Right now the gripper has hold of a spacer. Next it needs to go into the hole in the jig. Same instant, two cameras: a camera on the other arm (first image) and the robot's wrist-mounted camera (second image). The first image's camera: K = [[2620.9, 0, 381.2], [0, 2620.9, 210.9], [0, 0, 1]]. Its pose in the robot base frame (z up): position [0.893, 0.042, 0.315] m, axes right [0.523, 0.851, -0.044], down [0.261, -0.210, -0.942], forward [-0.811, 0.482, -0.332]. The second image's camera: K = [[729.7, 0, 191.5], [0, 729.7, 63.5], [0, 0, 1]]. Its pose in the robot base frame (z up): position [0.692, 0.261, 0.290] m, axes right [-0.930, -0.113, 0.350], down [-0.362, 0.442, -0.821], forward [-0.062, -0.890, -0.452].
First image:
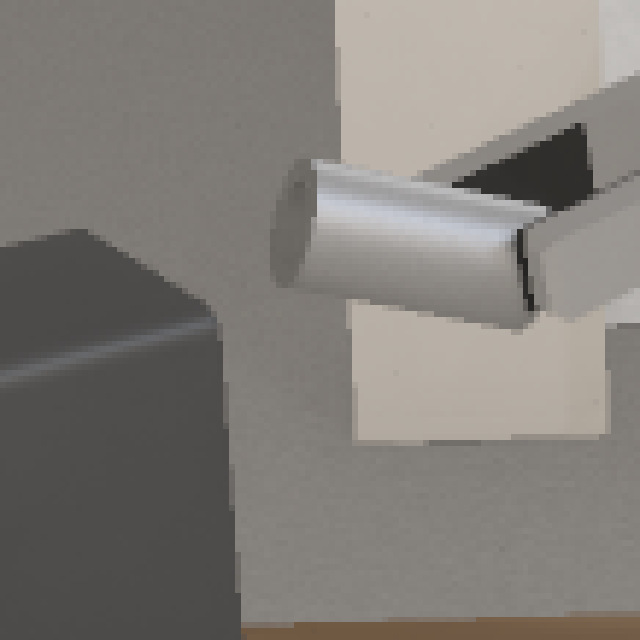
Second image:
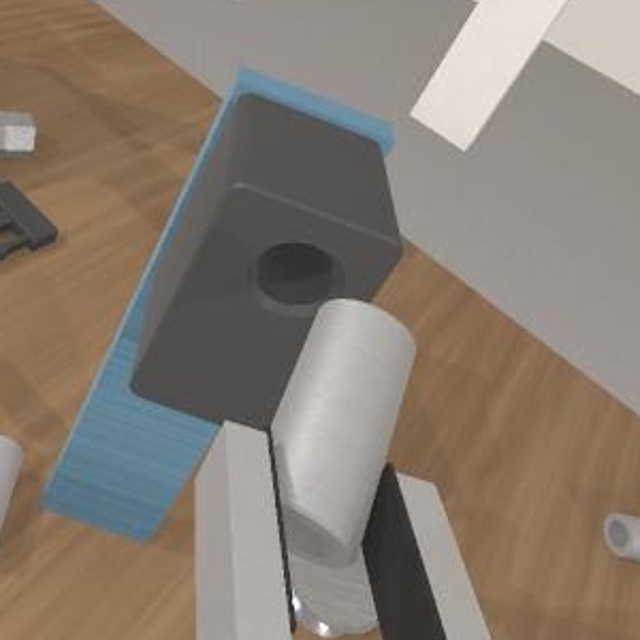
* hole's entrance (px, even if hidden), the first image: (148, 393)
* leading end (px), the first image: (293, 221)
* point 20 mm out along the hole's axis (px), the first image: (305, 350)
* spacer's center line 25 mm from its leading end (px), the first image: (491, 260)
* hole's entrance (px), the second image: (295, 280)
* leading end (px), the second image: (365, 332)
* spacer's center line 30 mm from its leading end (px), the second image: (295, 533)
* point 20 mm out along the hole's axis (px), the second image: (297, 366)
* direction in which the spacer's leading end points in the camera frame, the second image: [0.45, -0.58, 0.68]
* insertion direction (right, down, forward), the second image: [0.11, -0.44, 0.89]
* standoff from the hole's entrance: 22.2 mm
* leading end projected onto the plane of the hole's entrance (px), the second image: (353, 237)
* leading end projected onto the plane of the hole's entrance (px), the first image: (118, 264)
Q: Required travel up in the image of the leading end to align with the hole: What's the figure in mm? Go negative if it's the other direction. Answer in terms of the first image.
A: -14.6
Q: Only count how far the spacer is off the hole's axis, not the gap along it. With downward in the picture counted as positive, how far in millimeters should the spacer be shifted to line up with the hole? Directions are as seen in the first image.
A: +14.6 mm
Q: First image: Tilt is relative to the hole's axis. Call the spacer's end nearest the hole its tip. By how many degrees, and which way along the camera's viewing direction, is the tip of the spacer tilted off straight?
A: 6° away from the camera
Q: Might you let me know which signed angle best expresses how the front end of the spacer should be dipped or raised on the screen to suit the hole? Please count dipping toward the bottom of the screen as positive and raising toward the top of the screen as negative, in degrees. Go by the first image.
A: +24°
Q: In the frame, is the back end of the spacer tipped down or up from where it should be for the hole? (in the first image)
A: down
